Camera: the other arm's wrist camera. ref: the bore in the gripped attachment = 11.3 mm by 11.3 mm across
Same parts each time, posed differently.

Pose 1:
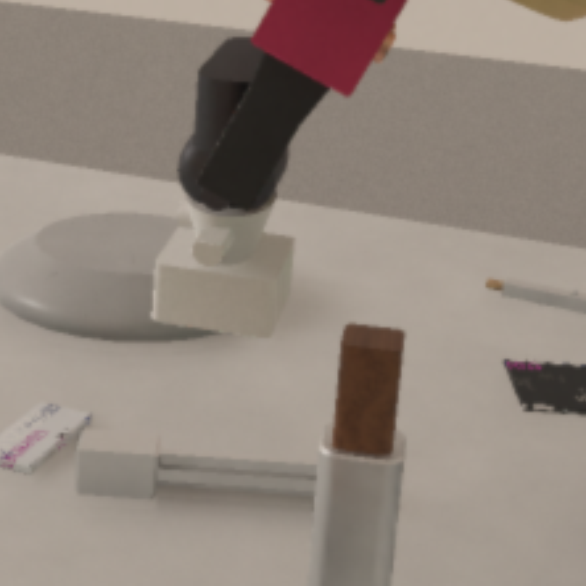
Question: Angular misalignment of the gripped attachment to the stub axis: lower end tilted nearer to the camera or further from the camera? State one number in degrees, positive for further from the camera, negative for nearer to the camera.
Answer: 4
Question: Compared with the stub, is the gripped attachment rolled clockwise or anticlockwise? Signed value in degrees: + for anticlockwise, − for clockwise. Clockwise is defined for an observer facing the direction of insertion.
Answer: -2
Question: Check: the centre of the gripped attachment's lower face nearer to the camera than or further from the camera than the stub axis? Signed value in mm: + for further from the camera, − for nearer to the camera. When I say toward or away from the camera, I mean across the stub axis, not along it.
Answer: 1.7
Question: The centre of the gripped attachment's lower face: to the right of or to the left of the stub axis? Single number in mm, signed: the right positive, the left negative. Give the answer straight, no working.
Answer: -27.6
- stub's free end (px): (373, 336)

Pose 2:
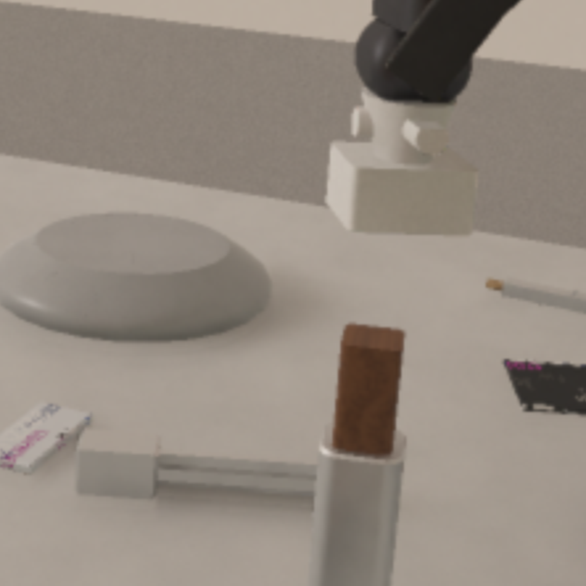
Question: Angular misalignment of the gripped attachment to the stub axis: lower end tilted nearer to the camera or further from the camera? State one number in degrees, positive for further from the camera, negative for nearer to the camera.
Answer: -3
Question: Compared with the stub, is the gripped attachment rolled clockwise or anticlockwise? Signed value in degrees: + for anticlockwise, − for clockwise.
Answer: 16
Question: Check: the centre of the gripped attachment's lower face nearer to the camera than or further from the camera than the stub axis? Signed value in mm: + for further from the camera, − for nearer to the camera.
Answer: 0.6
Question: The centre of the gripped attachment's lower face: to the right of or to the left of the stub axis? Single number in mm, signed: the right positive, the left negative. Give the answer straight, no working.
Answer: 2.0
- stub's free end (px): (373, 336)

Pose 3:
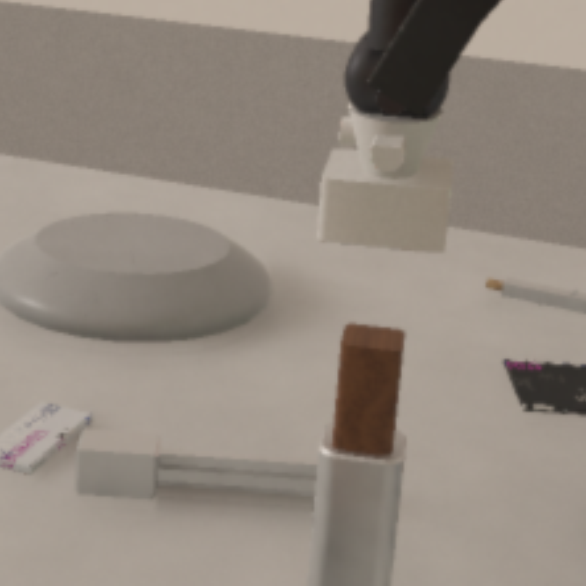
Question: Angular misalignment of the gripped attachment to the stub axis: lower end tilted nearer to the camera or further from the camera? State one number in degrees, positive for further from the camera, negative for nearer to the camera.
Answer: 0
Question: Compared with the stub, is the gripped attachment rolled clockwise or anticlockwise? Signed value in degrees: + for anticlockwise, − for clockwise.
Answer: 0
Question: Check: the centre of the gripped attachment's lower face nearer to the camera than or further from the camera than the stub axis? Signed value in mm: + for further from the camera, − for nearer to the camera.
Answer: 0.0
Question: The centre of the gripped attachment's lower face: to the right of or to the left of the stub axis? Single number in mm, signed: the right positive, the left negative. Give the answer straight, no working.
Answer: 0.0
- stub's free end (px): (373, 336)

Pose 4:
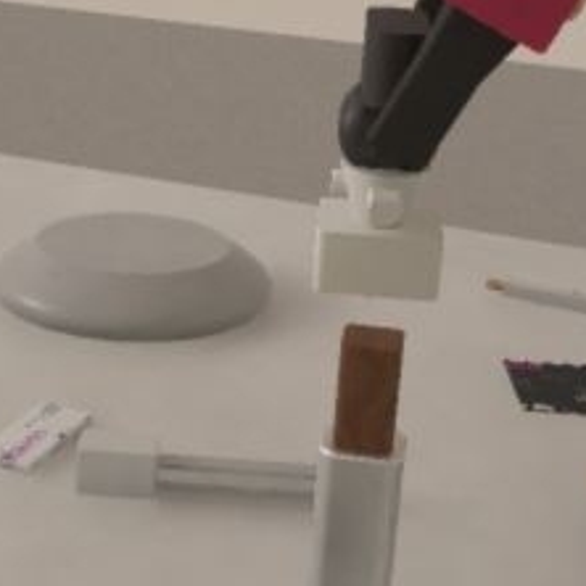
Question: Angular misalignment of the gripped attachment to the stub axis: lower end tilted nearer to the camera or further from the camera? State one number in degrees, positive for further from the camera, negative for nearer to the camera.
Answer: 0
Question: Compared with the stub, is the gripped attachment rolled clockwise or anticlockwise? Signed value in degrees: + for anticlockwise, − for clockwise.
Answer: 5
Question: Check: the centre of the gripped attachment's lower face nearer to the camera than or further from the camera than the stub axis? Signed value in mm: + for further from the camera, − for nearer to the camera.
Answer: 3.9
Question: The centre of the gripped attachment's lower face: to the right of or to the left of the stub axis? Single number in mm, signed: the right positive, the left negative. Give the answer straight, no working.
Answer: -0.9
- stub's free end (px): (373, 336)

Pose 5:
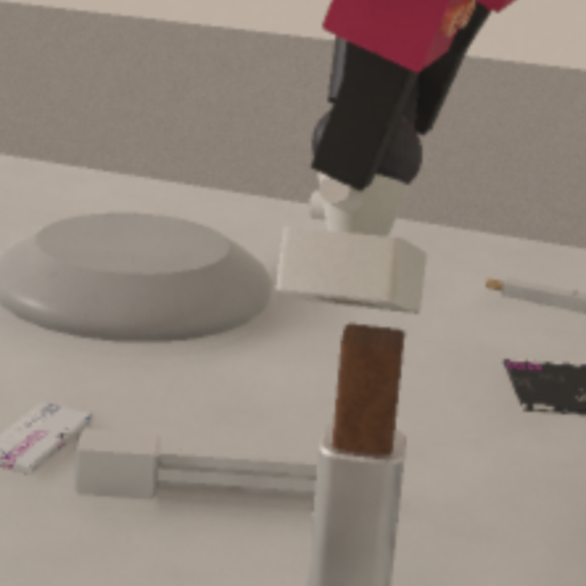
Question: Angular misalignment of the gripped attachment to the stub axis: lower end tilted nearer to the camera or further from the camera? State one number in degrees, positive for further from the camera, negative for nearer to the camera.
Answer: -24
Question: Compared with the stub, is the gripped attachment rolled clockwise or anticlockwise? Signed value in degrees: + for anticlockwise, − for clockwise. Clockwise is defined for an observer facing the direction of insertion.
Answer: -13
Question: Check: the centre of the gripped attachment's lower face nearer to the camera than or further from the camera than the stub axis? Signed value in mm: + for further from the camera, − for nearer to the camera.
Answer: 0.0
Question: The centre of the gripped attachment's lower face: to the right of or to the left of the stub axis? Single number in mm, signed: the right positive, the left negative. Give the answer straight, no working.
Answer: -4.9
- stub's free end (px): (373, 336)

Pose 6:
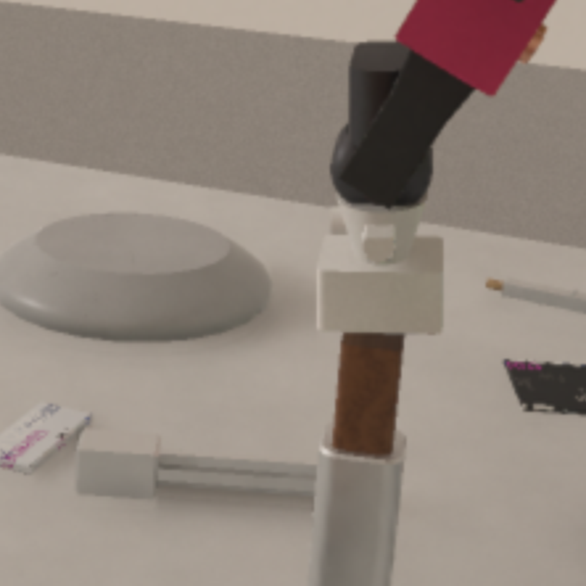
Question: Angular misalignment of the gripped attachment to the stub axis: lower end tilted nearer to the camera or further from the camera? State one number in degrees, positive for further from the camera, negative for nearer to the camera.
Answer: 0
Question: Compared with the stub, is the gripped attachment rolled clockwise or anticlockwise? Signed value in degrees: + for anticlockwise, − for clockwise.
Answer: 2
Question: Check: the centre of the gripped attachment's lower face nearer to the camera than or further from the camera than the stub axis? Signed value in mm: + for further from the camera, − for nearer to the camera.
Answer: 1.6
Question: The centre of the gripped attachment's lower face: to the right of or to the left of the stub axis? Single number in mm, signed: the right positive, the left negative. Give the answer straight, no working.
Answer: 1.0
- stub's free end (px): (373, 336)

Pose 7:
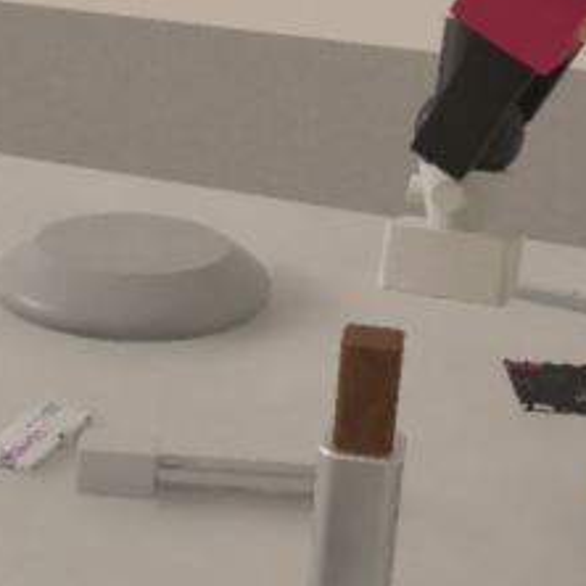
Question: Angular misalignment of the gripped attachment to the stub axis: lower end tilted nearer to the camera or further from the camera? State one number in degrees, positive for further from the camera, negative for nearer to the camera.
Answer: -11
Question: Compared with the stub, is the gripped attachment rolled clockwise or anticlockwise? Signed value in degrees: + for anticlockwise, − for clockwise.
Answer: -9
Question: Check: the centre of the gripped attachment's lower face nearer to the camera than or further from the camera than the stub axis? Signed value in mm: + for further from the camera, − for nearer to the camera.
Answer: -1.1
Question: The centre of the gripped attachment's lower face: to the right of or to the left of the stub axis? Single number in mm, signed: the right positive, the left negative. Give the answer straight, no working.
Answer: 12.3
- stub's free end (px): (373, 336)
